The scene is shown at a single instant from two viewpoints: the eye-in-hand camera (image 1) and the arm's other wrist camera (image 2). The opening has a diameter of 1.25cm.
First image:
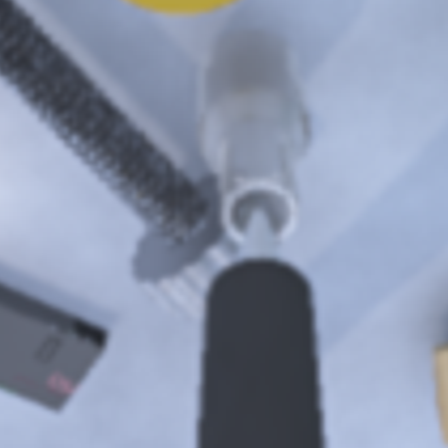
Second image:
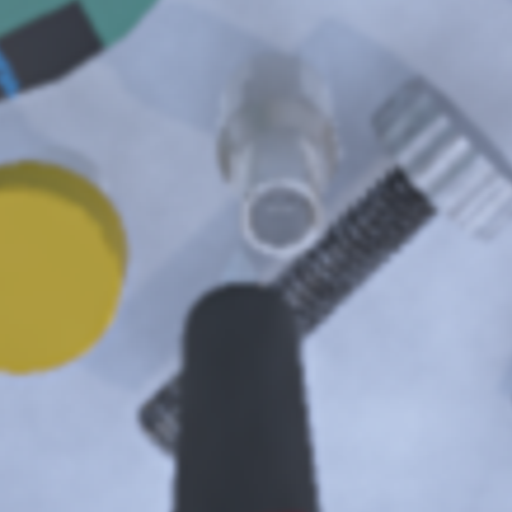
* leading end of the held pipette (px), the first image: (258, 214)
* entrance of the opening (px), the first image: (260, 214)
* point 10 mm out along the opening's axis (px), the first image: (262, 242)
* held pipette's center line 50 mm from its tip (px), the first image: (260, 409)
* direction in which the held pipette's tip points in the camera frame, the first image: [-0.08, -0.43, 0.90]
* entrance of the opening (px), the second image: (281, 217)
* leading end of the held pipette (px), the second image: (239, 256)
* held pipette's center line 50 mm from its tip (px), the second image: (243, 433)
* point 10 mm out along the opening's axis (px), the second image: (282, 240)
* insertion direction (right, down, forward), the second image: [-0.05, -0.23, 0.97]
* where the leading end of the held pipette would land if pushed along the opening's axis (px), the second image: (240, 227)
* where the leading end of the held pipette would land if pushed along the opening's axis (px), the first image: (256, 181)
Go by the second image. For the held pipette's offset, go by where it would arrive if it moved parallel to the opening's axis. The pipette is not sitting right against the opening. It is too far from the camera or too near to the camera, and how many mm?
Too far from the camera, by 2 mm.
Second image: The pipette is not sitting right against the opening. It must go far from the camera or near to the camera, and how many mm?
Near to the camera, by 2 mm.
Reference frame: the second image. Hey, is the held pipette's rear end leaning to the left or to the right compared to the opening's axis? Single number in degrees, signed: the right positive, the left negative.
1
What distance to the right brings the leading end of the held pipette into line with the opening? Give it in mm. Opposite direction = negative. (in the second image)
8
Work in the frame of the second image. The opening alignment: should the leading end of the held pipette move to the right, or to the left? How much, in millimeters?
right, 8 mm
